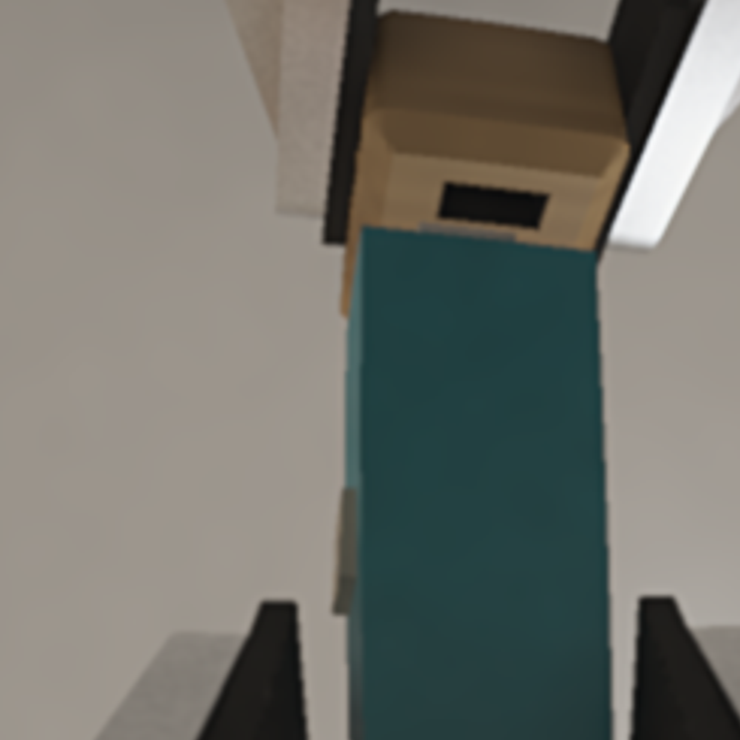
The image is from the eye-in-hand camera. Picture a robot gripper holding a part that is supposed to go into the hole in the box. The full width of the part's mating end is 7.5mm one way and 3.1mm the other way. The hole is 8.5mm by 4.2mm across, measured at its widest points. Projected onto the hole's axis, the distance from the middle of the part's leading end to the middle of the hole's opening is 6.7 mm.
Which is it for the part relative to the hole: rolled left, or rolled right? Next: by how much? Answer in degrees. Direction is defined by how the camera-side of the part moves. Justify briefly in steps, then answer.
Across its leading end, its midline runs from (415, 235) to (512, 245)
Matched to the hole, that would run from (415, 235) to (512, 245)
So it's rolled about 0°
So: 0 deg
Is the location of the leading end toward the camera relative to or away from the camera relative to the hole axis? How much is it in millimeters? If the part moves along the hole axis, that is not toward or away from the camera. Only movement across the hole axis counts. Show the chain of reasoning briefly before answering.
Leading end at (464, 240), hole at (492, 206)
Gap along the axis ≈ 6.7 mm
Pushed straight in, it lands at (463, 179)
Its miss has a component of 27.5 px toward the camera
Scale that way ≈ 8.75 px/mm
Offset = 27.5 / 8.75 = 3.1 mm
So: 3.1 mm toward
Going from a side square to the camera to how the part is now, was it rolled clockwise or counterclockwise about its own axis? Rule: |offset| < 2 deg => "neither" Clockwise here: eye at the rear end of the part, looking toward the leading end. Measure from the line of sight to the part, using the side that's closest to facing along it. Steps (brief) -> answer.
Across its leading end, its midline runs from (415, 235) to (512, 245)
Square to the camera, that would run from (415, 241) to (513, 239)
So it's rolled about 10° clockwise
So: Clockwise
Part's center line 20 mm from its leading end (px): (468, 466)
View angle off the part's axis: 47 deg
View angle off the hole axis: 45 deg
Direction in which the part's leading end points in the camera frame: [-0.02, -0.84, 0.55]
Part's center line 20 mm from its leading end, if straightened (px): (468, 466)
